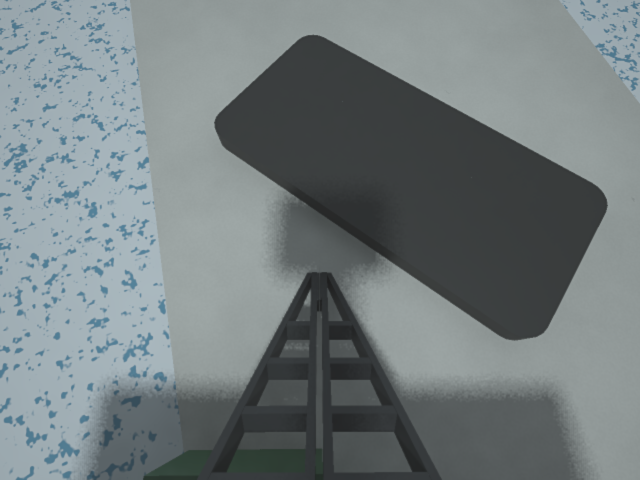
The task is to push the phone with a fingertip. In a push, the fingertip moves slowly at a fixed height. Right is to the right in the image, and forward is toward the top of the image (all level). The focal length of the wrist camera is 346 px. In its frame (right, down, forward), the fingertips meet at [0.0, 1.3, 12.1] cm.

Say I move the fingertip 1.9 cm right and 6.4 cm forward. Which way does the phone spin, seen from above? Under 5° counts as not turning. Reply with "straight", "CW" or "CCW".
CW

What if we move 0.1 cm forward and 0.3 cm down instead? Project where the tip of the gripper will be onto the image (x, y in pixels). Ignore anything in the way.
[317, 276]

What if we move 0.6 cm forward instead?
[319, 261]
